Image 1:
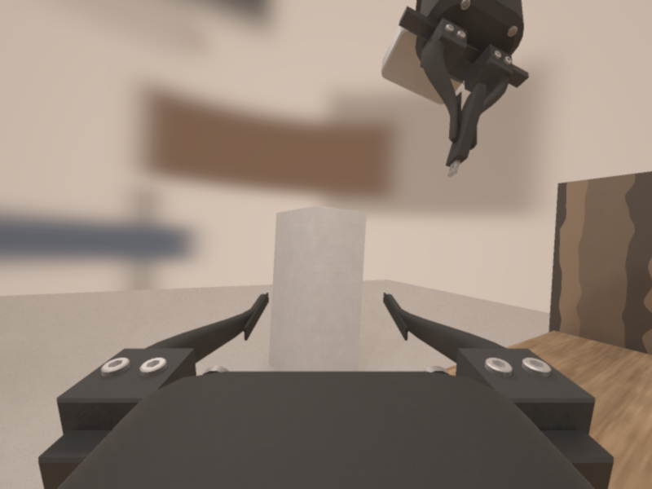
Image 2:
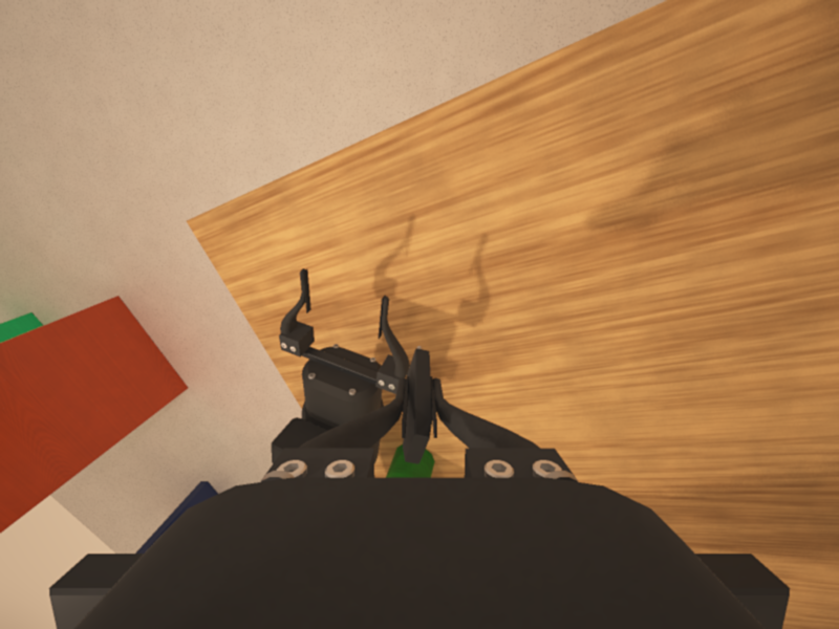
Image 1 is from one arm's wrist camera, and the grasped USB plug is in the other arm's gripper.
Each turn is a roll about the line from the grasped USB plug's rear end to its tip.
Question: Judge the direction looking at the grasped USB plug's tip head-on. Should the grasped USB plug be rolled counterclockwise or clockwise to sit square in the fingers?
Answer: clockwise

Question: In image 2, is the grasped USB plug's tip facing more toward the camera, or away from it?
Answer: away
